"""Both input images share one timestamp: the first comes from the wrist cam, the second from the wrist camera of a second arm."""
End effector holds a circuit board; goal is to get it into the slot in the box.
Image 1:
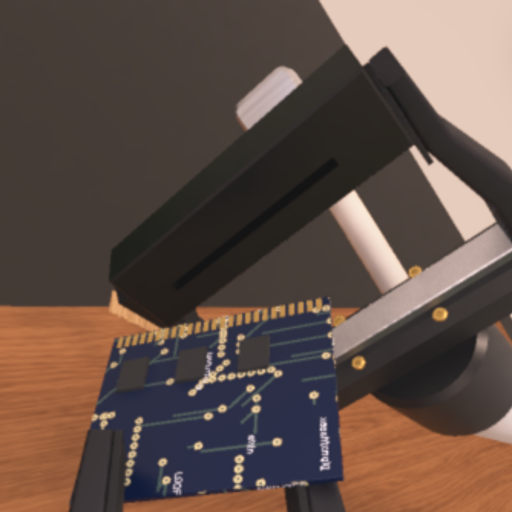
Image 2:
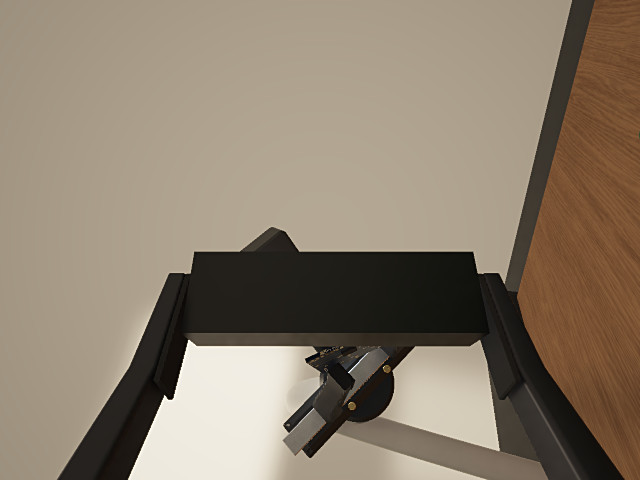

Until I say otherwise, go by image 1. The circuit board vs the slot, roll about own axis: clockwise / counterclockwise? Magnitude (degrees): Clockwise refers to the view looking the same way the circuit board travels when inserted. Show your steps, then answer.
Across its leading end, its midline runs from (118, 339) to (326, 298)
Matched to the slot, that would run from (141, 364) to (308, 265)
So it's rolled about 23° clockwise
So: clockwise, 23 degrees

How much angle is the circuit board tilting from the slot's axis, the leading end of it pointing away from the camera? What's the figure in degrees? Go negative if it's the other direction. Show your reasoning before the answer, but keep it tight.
Leading end at (216, 320)
30 mm back along its center line: (204, 422)
If it were straight, that would be at (228, 418)
The difference has a component of 1.5 px away from the camera
At about 3.28 px/mm, that's 1.5 / 3.28 = 0.5 mm
Its tail end leans asin(0.5 / 30) = 1° that way, so its leading end points toward the camera
So: -1

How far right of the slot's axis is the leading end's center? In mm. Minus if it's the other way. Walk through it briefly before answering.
Leading end at (216, 320), slot at (248, 229)
Gap along the axis ≈ 27.4 mm
Pushed straight in, it lands at (208, 253)
Its miss has a component of 43.3 px left
Scale that way ≈ 3.84 px/mm
Offset = 43.3 / 3.84 = 11.3 mm
So: -11.3

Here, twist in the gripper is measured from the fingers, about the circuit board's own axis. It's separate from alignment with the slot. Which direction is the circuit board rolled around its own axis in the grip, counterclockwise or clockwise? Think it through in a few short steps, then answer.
Across its leading end, its midline runs from (118, 339) to (326, 298)
Square in the fingers, that would run from (108, 311) to (326, 329)
So it's rolled about 21° counterclockwise
So: counterclockwise

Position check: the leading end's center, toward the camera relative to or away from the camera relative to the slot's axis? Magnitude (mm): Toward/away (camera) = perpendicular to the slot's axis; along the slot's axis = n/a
away, 5.0 mm

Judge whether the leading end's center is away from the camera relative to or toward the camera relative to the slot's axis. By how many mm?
away, 5.0 mm

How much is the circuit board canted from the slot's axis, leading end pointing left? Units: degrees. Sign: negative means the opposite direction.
-9
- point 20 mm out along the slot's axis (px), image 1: (258, 275)
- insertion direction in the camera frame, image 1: [-0.06, -0.70, 0.71]
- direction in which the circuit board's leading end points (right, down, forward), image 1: [0.10, -0.73, 0.68]
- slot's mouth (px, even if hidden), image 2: (339, 314)
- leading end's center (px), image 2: (369, 331)
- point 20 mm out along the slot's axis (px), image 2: (337, 330)
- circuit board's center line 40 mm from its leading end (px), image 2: (371, 347)
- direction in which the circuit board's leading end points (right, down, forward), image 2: [-0.14, -0.40, -0.91]
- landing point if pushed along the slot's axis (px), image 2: (378, 308)

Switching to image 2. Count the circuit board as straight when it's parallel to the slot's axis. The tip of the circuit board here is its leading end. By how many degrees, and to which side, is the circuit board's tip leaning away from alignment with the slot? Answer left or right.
6 degrees, left

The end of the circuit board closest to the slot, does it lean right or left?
It leans left.

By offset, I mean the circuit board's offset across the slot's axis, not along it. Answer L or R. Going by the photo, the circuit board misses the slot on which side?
R

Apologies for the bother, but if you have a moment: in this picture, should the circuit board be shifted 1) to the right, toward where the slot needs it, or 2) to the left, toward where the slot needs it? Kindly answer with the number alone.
2
